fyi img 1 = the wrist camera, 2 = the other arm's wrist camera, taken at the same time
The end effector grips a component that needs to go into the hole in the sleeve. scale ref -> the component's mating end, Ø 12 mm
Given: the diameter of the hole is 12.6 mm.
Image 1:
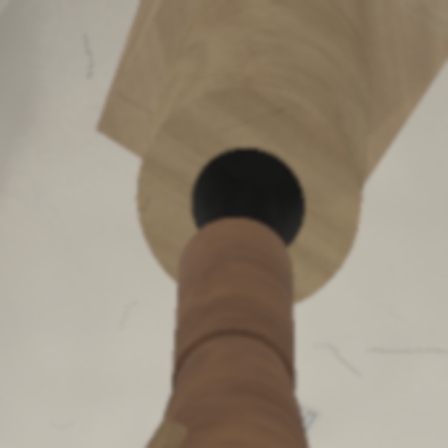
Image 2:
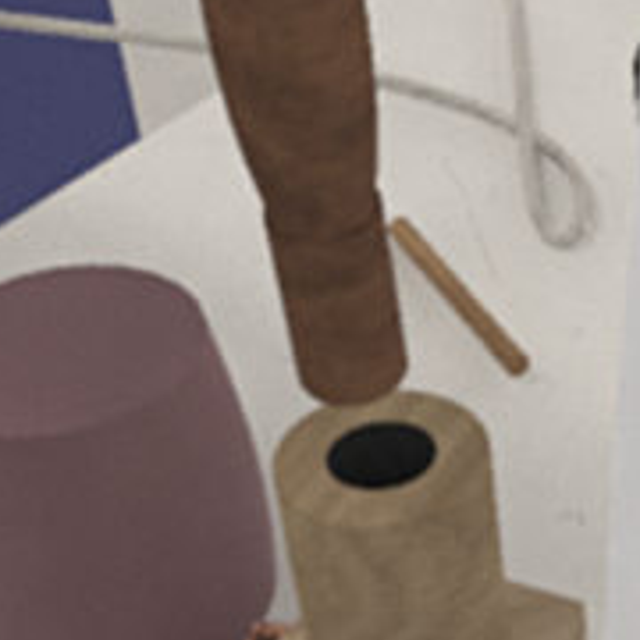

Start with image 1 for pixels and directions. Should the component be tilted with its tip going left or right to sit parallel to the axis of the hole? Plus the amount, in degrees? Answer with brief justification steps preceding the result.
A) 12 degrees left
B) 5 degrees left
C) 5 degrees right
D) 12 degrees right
Tip at (235, 271)
20 mm back along its center line: (233, 378)
If it were straight, that would be at (215, 374)
The difference has a component of 18.4 px right
At about 10.39 px/mm, that's 18.4 / 10.39 = 1.8 mm
Its rear end leans asin(1.8 / 20) = 5° that way, so its tip points left
=> C
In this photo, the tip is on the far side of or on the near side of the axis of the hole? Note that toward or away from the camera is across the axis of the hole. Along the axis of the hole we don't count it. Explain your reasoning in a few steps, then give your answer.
Image 1: tip at (235, 271), hole at (248, 206)
Image 2: tip at (353, 371), hole at (381, 454)
Let g be the gap along the axis, d the offset away from image 1's camera, and s the offset to the right in image 1
s ≈ 0.0 mm
In image 1 it looks 6.4 mm out along the axis: 0.43 g + 0.9 d = 6.4
In image 2 it looks 9.2 mm out along the axis: 0.79 g + 0.16 d - 0.59 s = 9.2
Solving: g = 11.3 mm, d = 1.7 mm
=> far side
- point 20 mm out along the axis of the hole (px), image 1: (229, 299)
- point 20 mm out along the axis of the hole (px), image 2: (358, 303)
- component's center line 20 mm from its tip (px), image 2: (324, 219)
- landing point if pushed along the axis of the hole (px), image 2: (367, 454)
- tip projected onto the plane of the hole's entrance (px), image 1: (245, 220)
